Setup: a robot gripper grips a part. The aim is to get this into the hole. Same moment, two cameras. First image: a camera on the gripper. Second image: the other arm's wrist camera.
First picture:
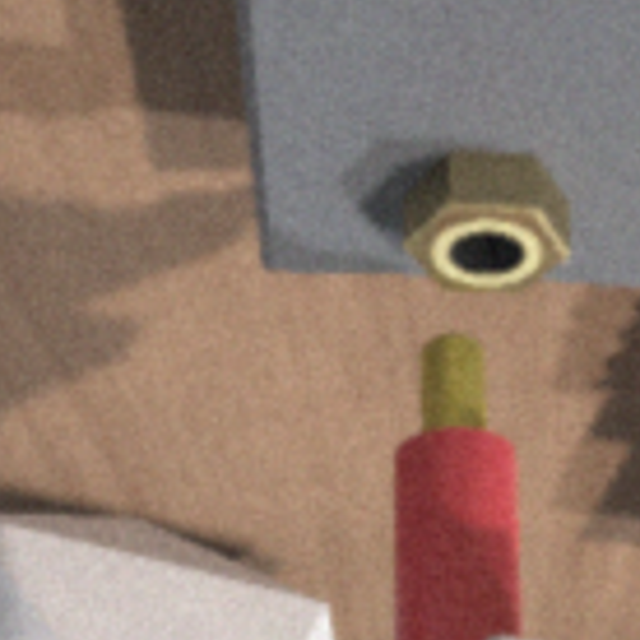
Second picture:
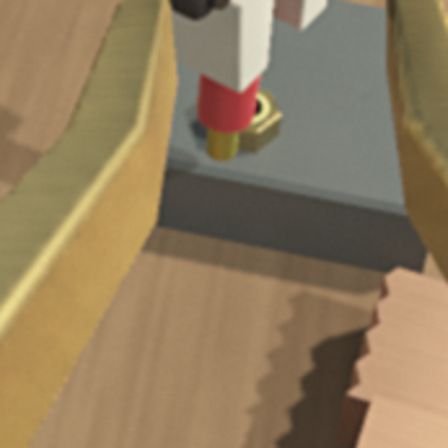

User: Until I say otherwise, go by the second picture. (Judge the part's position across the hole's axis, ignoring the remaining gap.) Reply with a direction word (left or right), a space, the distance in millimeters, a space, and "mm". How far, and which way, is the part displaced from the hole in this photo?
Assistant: left 4.0 mm
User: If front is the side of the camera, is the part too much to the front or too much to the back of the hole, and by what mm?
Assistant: Too much to the front, 12.6 mm.
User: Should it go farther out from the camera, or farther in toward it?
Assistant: Farther out from the camera, 12.6 mm.
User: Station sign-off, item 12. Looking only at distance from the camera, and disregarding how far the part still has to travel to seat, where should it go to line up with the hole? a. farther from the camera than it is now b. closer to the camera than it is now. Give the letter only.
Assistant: a
